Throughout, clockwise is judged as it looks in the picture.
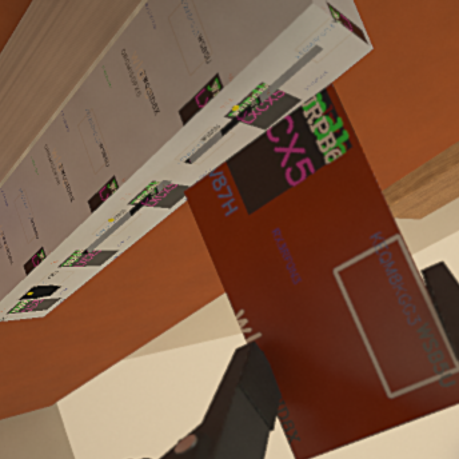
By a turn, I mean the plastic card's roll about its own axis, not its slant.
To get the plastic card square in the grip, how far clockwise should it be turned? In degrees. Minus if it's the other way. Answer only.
+12.1

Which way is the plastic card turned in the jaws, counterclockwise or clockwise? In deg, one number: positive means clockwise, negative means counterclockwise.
-12.1
